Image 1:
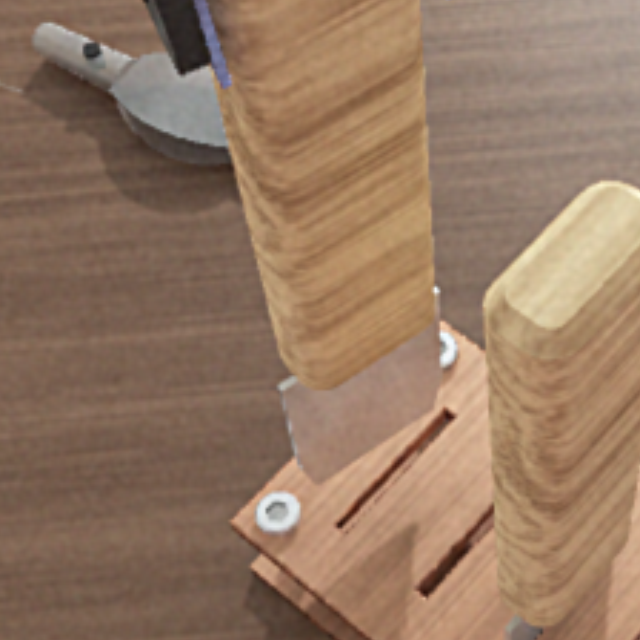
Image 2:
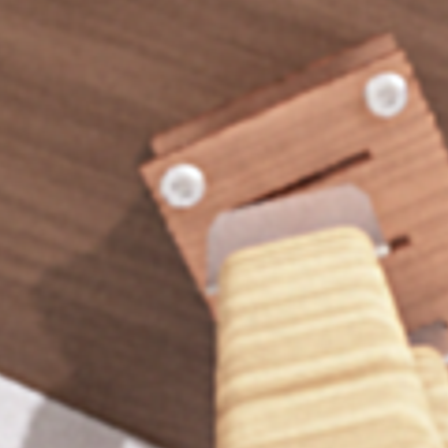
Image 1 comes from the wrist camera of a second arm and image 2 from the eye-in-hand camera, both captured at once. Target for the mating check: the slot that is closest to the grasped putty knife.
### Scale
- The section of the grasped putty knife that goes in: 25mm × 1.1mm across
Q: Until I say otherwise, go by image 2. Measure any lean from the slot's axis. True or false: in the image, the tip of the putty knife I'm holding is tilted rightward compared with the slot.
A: False
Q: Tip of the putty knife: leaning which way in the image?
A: Left
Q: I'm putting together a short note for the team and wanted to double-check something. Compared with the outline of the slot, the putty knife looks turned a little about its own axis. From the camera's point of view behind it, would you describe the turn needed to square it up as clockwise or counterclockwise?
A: Counterclockwise
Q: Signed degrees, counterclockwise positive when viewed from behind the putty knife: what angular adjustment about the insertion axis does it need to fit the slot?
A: +12.2
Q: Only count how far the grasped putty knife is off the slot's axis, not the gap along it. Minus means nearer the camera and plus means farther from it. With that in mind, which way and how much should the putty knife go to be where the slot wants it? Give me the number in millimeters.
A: +0.8 mm
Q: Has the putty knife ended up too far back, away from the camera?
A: No
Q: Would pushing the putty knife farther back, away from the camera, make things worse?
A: No
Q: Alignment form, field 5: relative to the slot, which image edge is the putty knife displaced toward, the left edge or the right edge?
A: Left edge
